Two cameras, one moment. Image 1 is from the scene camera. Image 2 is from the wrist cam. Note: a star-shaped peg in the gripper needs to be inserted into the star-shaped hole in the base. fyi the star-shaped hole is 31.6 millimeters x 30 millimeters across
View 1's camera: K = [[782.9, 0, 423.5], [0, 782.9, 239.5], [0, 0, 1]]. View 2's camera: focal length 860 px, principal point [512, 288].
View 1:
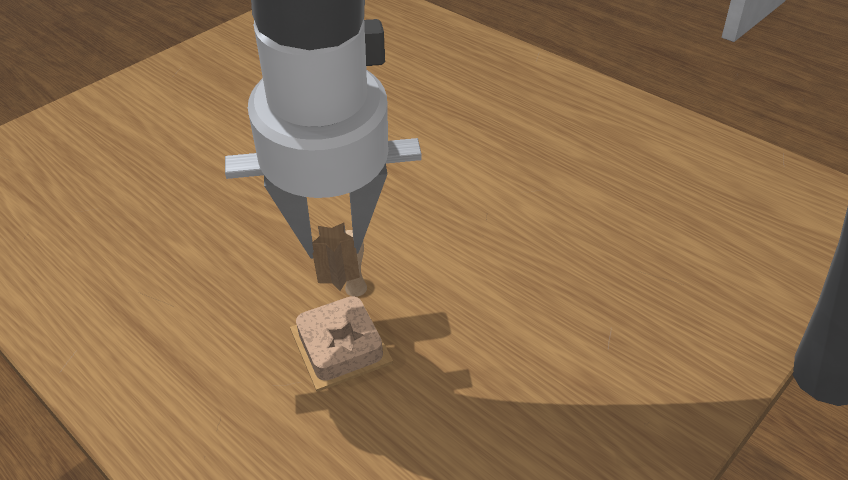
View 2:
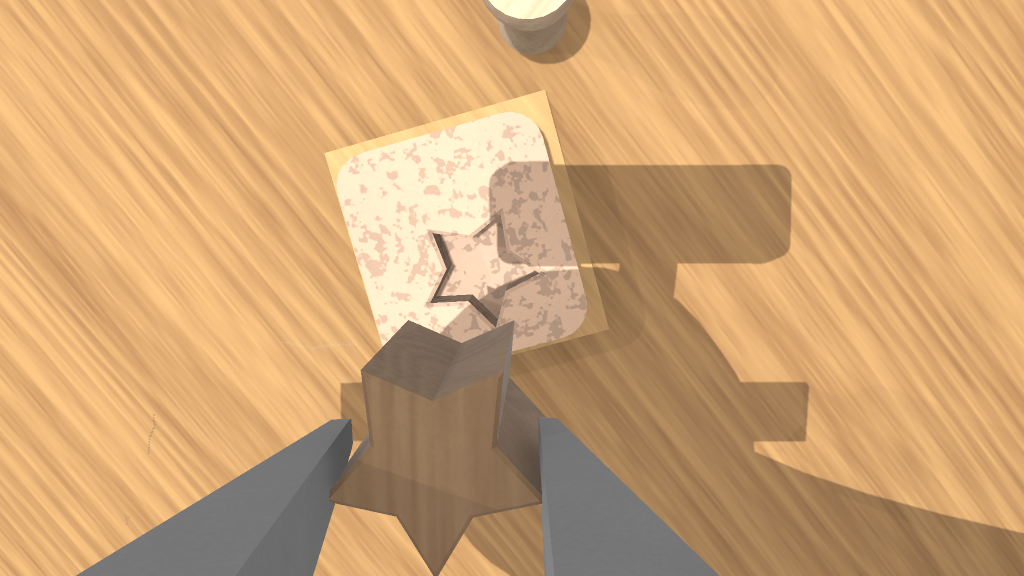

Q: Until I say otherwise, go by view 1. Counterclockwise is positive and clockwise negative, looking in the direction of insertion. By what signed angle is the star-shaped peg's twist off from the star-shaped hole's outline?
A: -15.2°
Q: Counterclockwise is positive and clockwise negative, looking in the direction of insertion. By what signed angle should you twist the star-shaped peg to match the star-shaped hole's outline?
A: +15.2°
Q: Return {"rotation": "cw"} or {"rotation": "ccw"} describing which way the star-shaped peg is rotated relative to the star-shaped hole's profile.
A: {"rotation": "cw"}
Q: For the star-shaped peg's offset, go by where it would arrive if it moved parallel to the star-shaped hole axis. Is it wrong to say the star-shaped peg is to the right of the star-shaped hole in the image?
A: No
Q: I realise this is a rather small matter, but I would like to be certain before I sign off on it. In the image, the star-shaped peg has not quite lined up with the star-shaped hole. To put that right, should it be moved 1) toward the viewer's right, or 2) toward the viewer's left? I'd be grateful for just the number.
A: 2
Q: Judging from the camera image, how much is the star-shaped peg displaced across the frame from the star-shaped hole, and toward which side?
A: 3 mm toward the right
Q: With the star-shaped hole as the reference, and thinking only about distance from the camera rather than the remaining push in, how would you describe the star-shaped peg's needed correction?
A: Further from the camera
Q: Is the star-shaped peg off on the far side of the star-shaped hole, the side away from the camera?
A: No
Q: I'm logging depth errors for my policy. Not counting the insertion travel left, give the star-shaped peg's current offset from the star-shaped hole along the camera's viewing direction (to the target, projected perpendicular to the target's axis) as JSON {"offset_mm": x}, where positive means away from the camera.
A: {"offset_mm": -13}
